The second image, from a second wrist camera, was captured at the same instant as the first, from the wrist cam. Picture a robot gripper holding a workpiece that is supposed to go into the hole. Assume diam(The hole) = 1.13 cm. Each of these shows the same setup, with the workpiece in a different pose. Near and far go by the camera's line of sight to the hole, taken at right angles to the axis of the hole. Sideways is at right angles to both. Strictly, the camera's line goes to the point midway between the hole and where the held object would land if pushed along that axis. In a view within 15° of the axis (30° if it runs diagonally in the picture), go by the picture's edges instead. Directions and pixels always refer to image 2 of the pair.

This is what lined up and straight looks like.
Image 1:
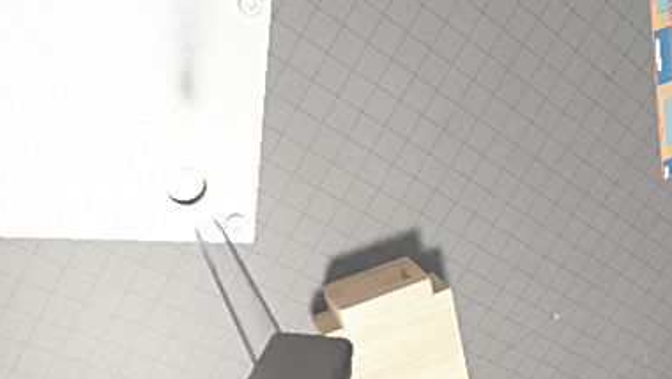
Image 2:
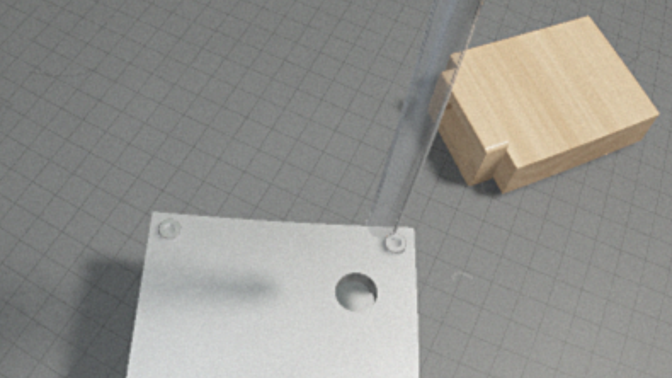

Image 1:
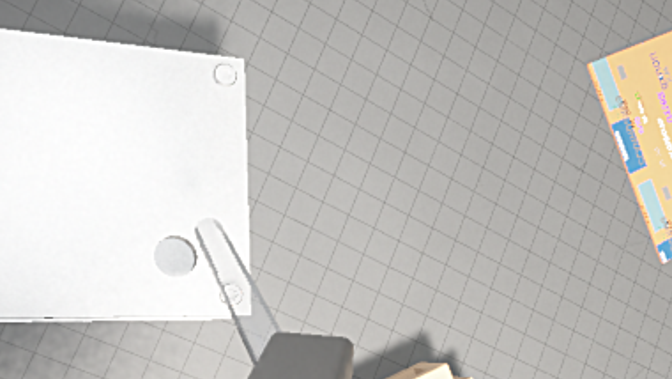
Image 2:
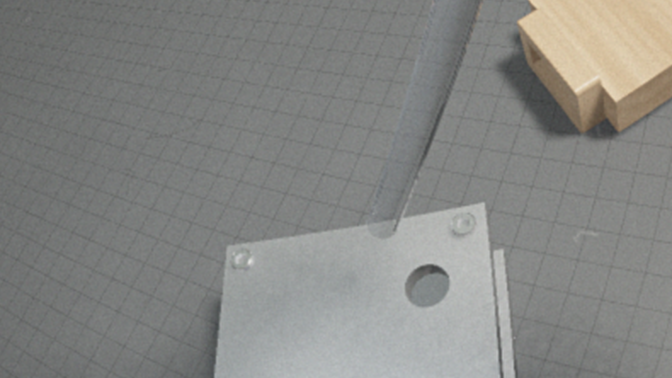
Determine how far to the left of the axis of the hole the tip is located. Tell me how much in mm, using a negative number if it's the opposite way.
2.6

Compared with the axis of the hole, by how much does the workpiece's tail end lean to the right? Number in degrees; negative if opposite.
26.3
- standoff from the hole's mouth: 27.3 mm

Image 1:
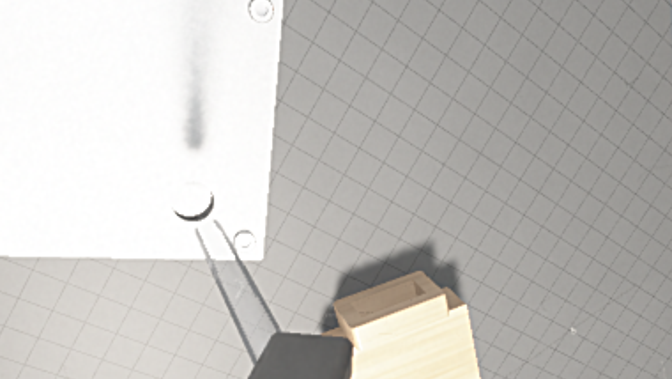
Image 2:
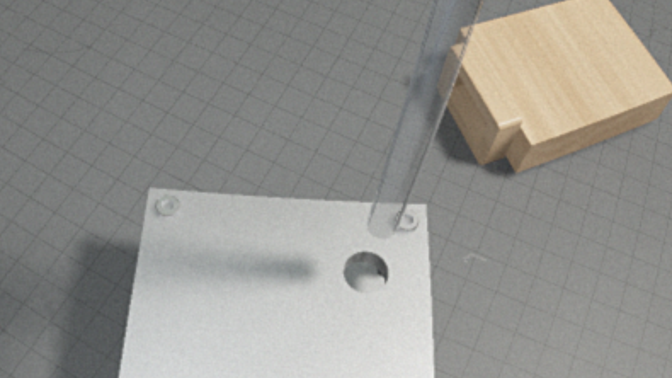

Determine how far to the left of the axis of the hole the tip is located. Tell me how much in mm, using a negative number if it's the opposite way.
0.4

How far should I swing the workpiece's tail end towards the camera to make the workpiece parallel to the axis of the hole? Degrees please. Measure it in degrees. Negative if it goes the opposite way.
0.1

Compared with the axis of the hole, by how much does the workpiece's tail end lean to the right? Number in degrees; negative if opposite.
0.0
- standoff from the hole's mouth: 25.3 mm

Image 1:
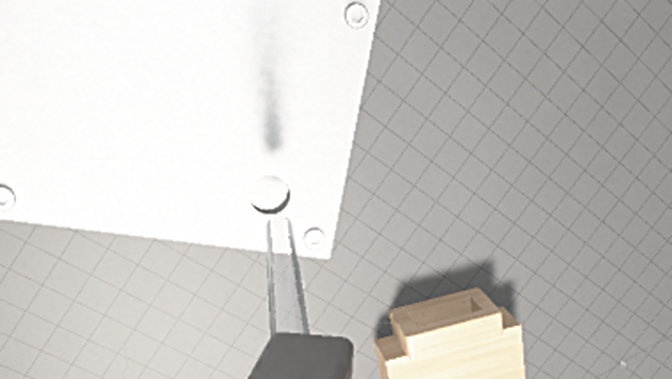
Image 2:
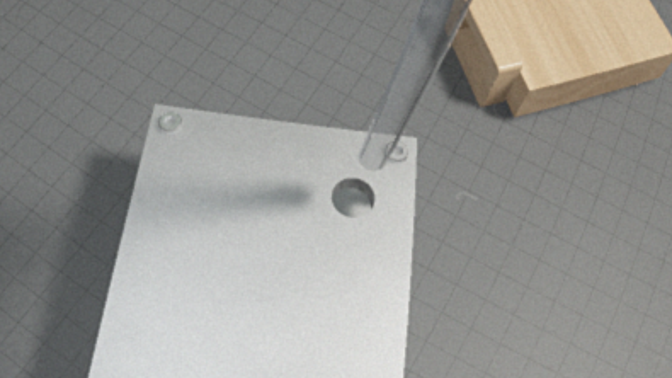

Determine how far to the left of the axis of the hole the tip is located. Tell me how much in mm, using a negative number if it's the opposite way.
-1.4

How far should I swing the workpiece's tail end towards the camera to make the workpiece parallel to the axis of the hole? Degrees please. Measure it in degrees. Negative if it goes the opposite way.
-5.7

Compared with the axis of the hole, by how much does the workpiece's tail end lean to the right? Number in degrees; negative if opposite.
2.9
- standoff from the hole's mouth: 24.9 mm

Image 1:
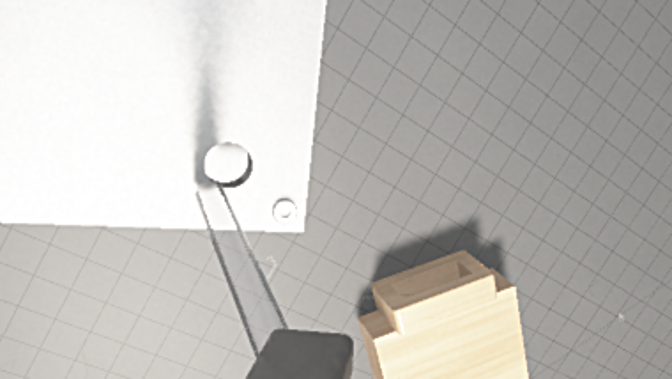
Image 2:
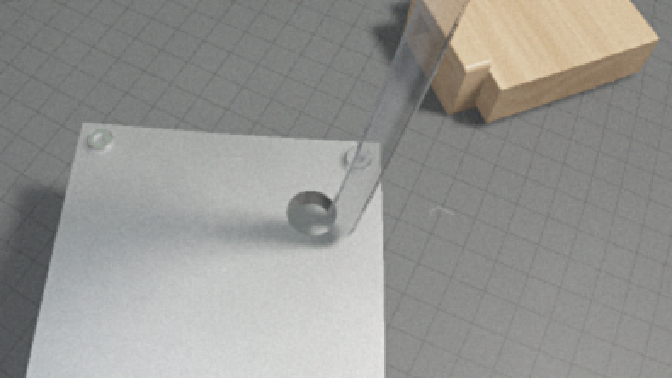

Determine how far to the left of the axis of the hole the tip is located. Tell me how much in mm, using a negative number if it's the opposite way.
-6.7

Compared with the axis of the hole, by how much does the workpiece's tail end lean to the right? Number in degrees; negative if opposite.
5.5
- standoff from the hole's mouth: 5.3 mm

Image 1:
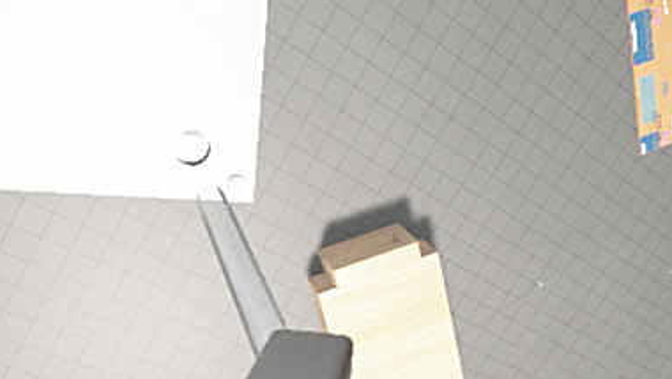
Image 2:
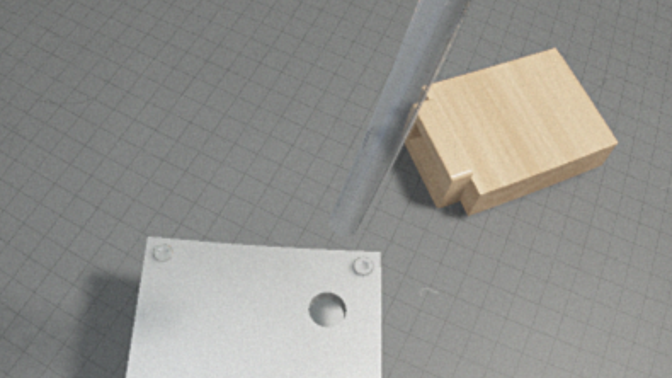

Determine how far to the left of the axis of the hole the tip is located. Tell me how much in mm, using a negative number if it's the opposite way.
2.4

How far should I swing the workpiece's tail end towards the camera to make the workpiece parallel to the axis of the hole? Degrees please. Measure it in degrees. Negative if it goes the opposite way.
2.1

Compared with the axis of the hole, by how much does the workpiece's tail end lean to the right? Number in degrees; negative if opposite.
4.7
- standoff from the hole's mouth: 66.6 mm
